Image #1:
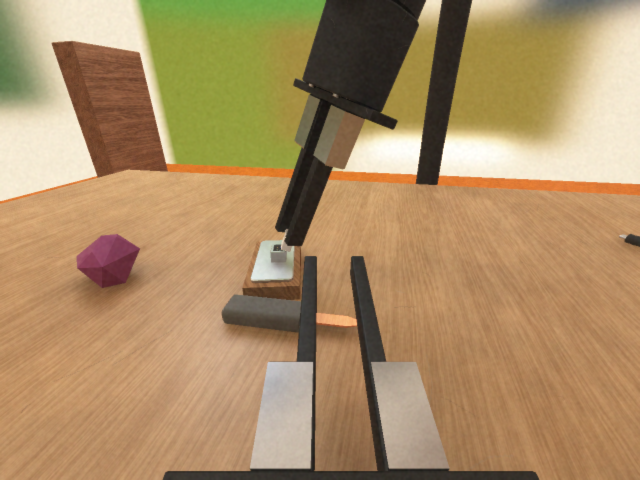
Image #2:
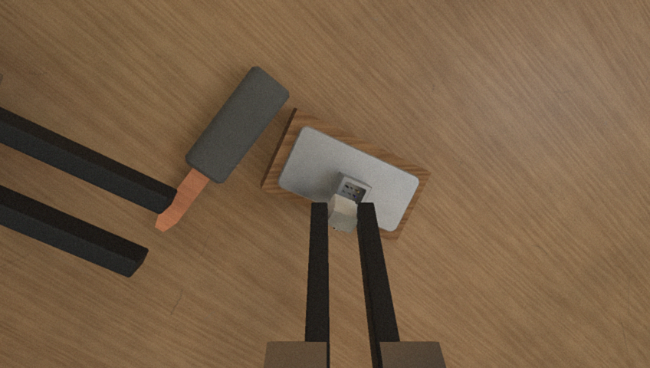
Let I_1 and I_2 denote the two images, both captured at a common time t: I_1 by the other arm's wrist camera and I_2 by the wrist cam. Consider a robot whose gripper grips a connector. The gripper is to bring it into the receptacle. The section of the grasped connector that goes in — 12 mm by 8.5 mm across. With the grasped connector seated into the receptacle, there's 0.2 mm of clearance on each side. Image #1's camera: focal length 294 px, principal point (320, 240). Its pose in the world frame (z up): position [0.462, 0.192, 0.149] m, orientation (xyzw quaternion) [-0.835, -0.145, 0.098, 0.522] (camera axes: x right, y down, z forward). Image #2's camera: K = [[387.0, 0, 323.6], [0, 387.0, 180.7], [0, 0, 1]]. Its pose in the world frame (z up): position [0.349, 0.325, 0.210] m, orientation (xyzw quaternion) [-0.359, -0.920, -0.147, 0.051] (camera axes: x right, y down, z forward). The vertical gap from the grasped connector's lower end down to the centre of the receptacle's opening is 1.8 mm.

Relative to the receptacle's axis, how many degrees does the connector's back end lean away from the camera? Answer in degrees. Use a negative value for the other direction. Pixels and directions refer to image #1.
-4

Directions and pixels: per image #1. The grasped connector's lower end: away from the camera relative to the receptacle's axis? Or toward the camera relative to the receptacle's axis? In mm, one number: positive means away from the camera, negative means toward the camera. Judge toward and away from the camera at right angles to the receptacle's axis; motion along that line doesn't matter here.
-4

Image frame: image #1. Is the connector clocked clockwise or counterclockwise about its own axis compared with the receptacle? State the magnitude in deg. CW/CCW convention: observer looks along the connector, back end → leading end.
1° counterclockwise

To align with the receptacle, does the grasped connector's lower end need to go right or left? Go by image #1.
left

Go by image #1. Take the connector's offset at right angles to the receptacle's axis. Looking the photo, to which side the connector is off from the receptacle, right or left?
Right

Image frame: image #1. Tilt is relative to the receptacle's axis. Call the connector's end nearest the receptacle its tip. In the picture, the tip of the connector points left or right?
left

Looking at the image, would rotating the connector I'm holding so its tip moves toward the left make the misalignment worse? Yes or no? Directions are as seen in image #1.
Yes

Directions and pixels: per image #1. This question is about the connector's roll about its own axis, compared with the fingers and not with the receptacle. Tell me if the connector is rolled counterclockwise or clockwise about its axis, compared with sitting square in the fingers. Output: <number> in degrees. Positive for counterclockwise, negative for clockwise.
-26

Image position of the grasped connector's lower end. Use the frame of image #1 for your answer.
(285, 247)

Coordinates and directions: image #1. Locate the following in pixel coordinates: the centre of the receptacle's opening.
(278, 247)

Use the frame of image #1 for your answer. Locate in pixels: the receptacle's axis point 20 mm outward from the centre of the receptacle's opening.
(276, 227)

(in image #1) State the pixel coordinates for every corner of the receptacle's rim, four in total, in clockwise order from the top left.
(274, 244), (283, 244), (282, 250), (272, 251)

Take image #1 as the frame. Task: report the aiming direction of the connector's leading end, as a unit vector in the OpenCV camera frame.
[-0.35, 0.83, 0.42]

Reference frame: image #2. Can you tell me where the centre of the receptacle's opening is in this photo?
(352, 193)

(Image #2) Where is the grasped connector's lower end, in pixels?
(341, 203)

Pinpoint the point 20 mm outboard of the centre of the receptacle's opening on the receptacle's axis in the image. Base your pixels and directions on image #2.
(364, 204)

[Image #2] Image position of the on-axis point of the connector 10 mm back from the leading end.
(342, 215)

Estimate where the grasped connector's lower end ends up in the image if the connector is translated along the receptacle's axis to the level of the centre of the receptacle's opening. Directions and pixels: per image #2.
(340, 202)

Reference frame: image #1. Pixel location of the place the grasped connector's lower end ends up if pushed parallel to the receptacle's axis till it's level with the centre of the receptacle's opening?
(285, 249)

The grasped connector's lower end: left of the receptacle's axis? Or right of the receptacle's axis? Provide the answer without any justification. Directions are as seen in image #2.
left

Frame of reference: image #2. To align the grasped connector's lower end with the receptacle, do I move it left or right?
right

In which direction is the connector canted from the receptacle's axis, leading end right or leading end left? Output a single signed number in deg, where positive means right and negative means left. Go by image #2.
11

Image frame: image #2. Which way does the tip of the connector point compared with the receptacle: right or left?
Right
